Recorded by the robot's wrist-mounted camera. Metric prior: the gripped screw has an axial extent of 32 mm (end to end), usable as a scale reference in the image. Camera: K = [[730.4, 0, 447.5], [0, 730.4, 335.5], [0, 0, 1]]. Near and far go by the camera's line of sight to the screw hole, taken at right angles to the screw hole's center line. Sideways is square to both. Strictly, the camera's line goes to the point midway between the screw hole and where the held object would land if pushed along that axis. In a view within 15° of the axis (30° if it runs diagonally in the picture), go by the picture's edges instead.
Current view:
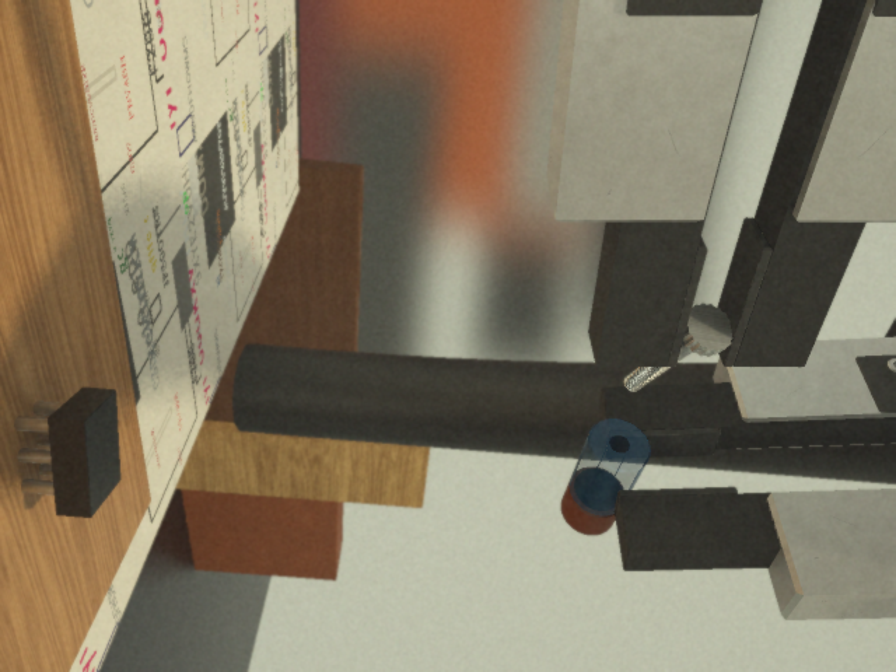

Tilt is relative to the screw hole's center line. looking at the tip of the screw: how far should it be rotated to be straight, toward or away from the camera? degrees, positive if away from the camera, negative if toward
-11°
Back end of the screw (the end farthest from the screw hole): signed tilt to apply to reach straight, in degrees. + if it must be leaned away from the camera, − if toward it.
11°
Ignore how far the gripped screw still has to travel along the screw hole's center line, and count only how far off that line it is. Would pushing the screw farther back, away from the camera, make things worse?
Yes
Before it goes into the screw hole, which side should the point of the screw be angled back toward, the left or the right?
It should be angled back toward the right.
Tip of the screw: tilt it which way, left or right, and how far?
16° to the right
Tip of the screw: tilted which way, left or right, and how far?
16° to the left
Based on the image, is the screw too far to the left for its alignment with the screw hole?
Yes
